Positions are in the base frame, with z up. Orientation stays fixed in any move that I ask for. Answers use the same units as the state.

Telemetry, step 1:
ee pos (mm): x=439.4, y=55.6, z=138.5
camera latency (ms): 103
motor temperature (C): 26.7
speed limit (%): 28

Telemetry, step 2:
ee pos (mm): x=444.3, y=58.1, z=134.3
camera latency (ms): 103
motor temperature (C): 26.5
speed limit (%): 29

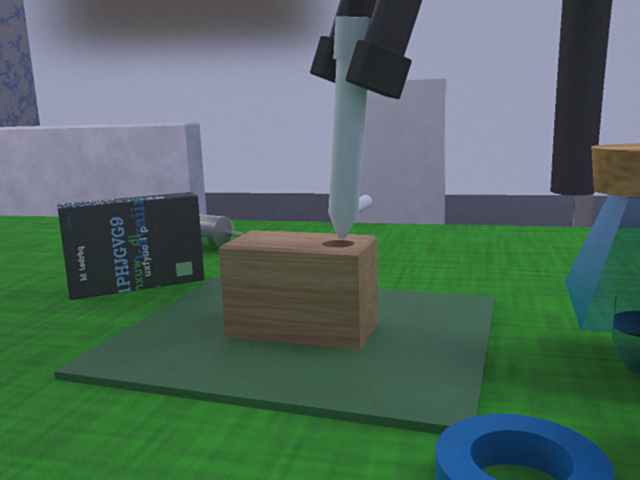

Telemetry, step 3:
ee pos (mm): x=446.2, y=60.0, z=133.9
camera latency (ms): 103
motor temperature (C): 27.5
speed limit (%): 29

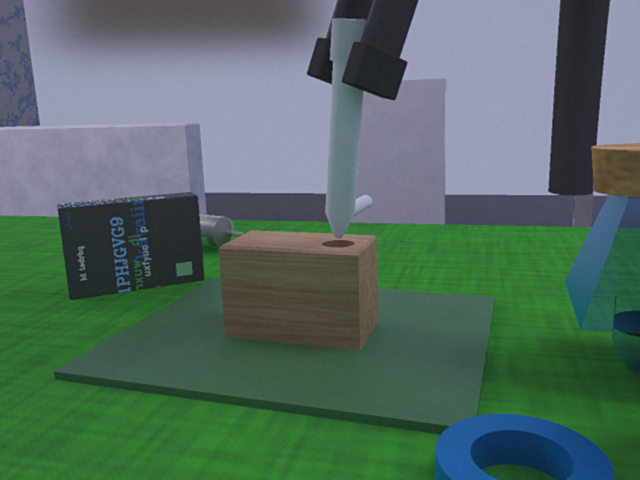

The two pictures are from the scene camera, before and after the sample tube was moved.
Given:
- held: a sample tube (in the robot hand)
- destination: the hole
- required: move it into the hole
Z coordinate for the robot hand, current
133.9
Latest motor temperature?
27.5 C
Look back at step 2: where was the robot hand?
x=444.3, y=58.1, z=134.3
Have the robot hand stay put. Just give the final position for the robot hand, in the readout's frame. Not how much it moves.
x=446.2, y=60.0, z=133.9
